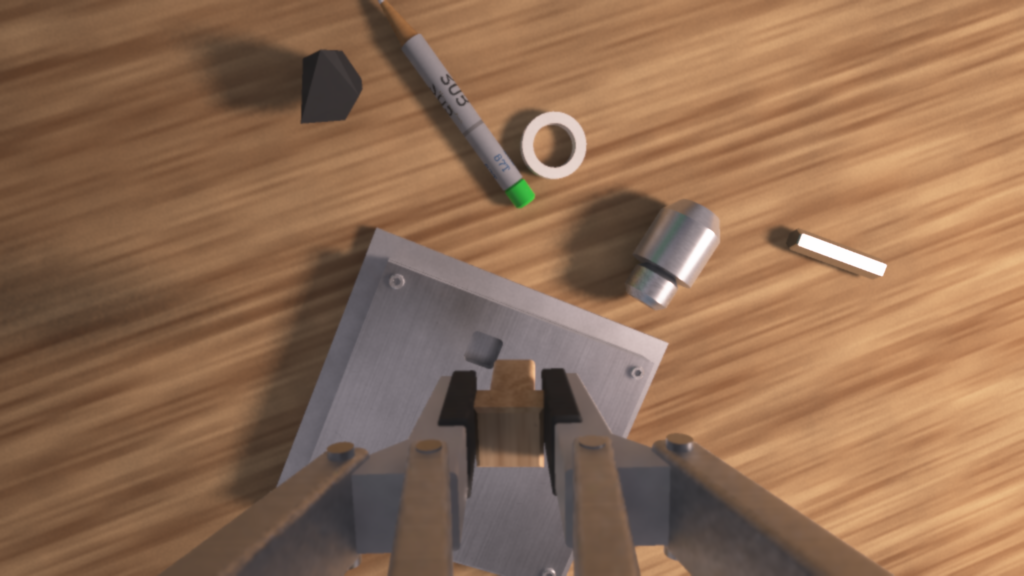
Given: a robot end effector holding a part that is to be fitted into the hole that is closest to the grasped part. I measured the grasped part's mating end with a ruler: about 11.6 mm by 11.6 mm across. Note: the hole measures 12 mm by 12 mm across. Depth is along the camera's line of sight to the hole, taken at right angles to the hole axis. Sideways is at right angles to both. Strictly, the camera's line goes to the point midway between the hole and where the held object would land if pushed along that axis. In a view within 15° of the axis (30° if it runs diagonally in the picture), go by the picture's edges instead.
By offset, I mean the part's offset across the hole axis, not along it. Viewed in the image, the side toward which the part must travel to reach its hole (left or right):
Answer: Left
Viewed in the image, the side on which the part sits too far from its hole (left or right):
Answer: Right
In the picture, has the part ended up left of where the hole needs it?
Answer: No
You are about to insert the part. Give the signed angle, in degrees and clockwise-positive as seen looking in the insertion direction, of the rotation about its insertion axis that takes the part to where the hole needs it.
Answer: +24°
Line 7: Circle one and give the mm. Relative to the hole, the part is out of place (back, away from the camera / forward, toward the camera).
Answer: Forward, toward the camera, 1.9 mm
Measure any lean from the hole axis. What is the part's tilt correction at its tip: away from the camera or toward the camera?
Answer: The tip needs 5° away from the camera.
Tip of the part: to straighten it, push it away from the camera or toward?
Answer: Away
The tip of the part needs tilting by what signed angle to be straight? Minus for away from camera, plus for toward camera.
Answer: -5°
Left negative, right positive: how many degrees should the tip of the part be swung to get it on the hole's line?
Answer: -14°
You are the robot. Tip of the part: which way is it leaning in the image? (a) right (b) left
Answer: a
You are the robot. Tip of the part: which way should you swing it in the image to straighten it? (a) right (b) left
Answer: b
